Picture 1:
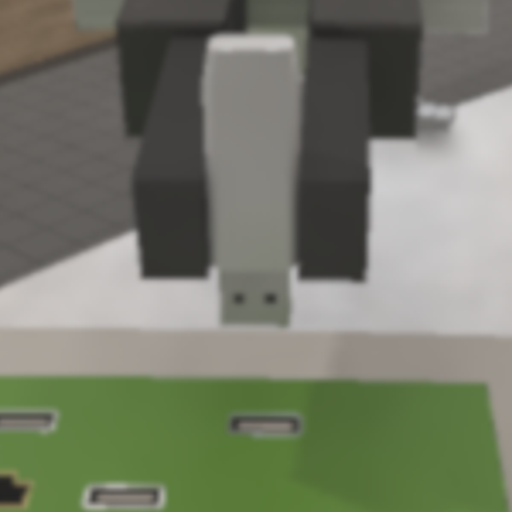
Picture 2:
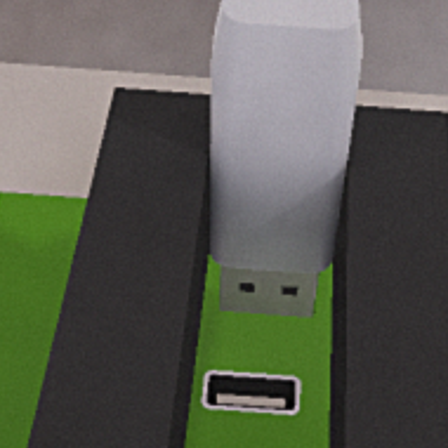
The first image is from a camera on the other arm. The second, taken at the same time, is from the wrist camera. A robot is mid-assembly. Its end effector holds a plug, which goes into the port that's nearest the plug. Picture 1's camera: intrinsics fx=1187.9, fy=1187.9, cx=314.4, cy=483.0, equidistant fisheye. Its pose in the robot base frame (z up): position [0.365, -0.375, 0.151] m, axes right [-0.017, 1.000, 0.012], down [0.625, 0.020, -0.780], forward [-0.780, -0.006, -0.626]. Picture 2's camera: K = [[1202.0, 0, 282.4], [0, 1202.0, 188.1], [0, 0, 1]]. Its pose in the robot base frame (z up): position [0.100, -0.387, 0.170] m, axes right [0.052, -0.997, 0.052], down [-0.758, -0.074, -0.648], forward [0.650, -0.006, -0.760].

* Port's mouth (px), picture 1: x=265, y=424
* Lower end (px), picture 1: x=256, y=320
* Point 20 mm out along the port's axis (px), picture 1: x=263, y=332
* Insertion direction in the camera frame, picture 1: [-0.01, 0.78, 0.63]
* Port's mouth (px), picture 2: x=251, y=392
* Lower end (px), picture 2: x=267, y=300
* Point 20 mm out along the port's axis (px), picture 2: x=256, y=311
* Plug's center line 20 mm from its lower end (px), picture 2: x=275, y=200
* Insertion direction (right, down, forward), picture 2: [-0.05, 0.65, 0.76]
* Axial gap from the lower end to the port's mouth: 22.4 mm
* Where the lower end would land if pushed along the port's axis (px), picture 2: x=260, y=392
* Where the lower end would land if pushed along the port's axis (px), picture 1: x=258, y=425

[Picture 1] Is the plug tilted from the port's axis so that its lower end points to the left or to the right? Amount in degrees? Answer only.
0°

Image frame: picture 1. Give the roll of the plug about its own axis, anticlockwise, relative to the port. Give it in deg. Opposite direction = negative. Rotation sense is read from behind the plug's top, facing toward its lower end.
0

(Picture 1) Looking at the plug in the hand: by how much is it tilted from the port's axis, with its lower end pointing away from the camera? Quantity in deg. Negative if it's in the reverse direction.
0

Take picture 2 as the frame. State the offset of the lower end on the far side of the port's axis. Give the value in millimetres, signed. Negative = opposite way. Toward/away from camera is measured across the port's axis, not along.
0.2
